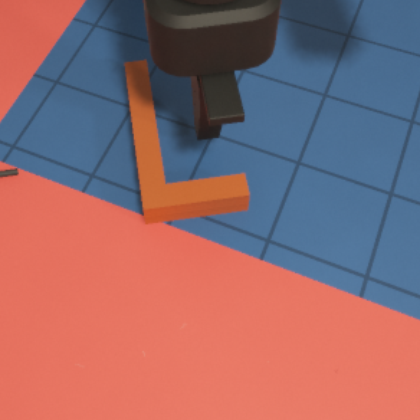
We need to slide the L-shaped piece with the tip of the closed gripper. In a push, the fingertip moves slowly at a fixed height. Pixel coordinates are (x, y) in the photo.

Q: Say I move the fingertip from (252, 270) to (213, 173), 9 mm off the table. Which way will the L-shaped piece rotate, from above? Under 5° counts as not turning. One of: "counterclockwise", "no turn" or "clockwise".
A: counterclockwise
